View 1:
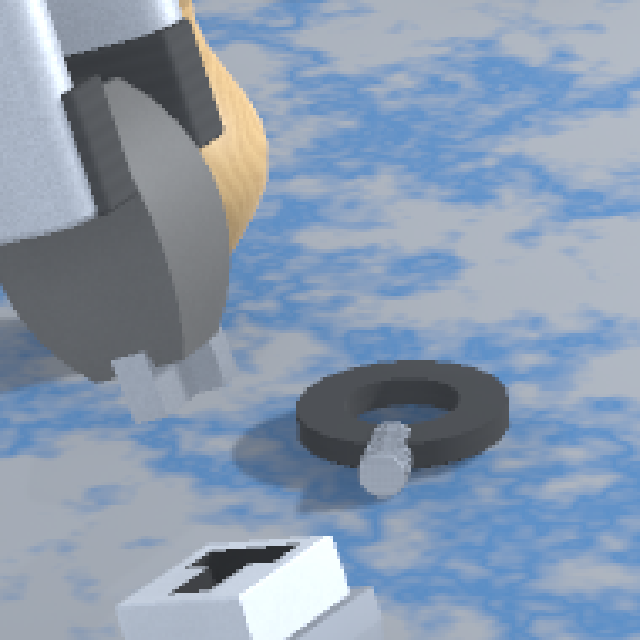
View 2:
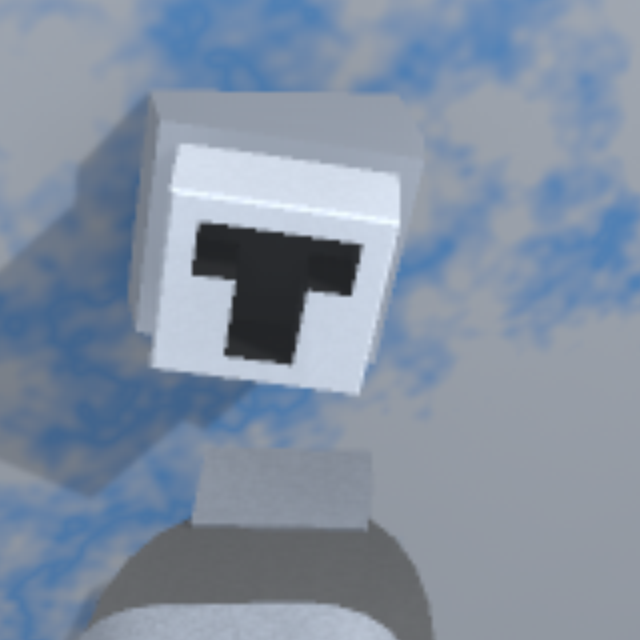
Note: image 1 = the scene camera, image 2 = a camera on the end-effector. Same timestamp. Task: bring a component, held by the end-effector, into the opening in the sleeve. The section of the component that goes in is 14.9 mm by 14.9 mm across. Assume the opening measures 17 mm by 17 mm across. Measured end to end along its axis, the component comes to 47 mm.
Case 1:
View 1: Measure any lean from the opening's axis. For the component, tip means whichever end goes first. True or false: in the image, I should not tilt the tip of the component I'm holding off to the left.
False

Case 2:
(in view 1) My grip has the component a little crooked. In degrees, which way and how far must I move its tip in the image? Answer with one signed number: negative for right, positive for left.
3°

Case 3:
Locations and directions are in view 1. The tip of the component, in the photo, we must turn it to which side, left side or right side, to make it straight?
left

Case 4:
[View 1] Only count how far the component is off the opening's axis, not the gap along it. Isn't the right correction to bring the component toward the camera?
No

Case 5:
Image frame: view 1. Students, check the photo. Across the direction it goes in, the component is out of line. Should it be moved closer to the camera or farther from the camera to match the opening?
Farther

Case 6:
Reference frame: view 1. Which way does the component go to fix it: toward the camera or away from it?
Away from the camera, 5.1 mm.

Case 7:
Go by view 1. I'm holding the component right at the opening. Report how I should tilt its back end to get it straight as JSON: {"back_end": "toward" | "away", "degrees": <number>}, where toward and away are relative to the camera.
{"back_end": "toward", "degrees": 2}

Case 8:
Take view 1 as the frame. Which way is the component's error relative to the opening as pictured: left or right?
Right
